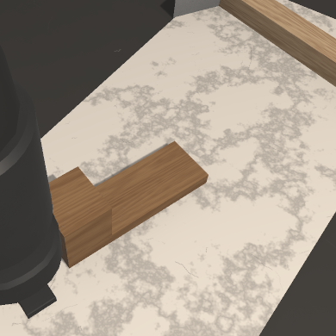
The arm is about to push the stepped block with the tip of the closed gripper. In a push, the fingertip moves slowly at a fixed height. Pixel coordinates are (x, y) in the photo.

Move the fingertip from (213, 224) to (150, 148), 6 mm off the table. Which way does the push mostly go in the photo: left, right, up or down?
up

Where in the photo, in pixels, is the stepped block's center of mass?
(100, 206)

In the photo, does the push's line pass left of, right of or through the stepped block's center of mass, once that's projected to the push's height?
Right of it

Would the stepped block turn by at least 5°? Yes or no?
Yes
